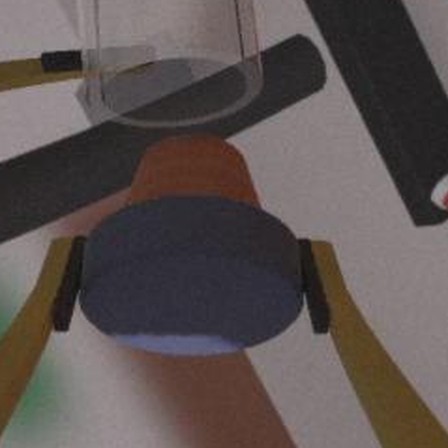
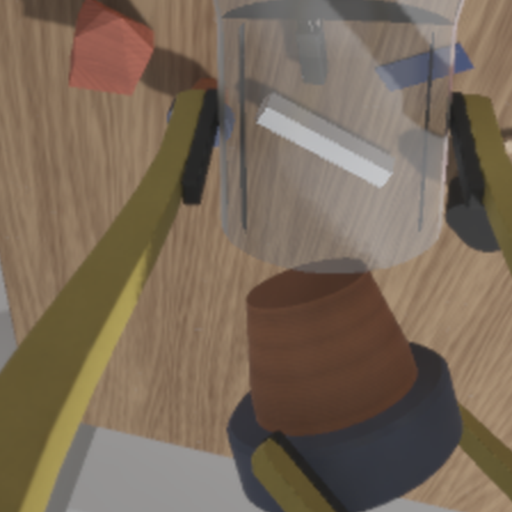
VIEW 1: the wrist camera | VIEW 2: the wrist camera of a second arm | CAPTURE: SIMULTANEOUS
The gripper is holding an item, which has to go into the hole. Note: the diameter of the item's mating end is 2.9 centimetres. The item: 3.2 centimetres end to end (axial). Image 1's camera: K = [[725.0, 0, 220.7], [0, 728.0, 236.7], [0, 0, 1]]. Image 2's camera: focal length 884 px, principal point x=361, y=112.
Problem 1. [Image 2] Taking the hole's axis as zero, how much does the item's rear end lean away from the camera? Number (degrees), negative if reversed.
-13
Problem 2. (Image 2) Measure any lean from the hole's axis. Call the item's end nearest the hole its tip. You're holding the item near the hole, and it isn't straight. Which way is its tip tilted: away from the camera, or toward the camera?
away
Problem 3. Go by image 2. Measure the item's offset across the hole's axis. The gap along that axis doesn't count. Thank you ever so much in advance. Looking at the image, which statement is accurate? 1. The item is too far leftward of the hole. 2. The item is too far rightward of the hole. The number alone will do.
1
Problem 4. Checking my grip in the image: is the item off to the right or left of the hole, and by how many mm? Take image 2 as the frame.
Left, 4.1 mm
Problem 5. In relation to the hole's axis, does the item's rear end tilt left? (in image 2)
No
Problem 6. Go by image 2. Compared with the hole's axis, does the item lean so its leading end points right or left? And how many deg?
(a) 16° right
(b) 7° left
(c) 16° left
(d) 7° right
c
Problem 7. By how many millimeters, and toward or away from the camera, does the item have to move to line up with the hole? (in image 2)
3.9 mm toward the camera.
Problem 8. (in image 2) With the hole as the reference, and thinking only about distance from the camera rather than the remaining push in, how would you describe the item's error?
Further from the camera than the target
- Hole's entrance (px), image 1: x=175, y=92
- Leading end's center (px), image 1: x=193, y=169
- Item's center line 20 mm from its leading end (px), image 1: x=192, y=252
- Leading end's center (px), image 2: x=306, y=281
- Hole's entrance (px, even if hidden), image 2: x=332, y=216
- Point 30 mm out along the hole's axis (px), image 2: x=328, y=369
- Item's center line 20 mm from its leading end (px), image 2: x=335, y=387
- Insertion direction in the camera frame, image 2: [0.04, -0.94, -0.35]
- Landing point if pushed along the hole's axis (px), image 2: x=307, y=205
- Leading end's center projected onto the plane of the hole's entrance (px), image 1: x=186, y=102
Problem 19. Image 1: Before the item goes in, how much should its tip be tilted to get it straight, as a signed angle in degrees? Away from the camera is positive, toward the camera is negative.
-20°
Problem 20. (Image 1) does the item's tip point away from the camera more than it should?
yes
